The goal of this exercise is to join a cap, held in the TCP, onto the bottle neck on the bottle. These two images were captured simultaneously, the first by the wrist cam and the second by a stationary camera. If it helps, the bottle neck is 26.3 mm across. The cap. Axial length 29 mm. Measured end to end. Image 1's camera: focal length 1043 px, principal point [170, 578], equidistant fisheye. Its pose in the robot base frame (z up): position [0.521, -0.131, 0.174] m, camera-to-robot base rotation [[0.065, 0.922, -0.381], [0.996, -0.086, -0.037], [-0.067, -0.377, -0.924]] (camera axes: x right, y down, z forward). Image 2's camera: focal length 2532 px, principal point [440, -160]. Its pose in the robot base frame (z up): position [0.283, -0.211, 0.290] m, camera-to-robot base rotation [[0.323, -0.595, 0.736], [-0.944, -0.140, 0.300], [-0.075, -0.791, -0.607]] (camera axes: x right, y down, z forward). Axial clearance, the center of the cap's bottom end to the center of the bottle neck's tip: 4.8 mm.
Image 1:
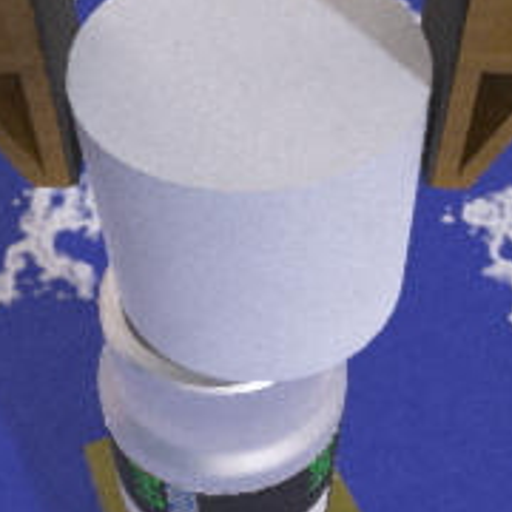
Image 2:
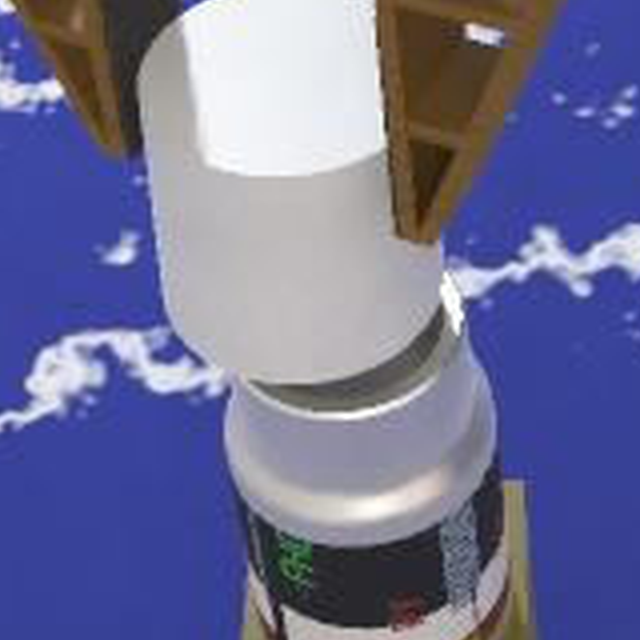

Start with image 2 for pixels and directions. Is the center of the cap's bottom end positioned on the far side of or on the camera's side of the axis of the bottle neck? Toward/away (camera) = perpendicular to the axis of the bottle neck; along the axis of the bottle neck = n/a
far side

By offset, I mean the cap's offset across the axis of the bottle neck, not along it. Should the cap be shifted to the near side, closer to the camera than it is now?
Yes

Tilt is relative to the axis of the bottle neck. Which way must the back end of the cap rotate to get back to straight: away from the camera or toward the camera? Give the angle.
Toward the camera, 2°

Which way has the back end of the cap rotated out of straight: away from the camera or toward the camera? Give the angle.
Away from the camera, 2°

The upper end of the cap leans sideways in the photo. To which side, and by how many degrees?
Right, 3°

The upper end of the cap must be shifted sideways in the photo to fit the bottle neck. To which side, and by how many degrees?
Left, 3°
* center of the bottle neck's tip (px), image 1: [218, 290]
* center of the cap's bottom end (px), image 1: [258, 260]
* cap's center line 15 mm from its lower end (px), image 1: [254, 166]
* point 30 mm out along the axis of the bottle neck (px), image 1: [207, 81]
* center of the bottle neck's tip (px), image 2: [344, 320]
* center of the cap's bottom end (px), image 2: [303, 280]
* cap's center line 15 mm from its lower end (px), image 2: [295, 177]
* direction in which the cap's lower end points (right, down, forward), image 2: [0.02, 0.82, 0.58]
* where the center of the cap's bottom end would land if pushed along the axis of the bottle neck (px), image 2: [308, 311]
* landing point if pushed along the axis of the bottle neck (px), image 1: [258, 288]

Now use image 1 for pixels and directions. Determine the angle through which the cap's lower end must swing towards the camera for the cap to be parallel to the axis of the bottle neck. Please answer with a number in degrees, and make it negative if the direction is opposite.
3

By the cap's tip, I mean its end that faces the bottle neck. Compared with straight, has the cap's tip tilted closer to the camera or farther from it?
Farther from the camera.
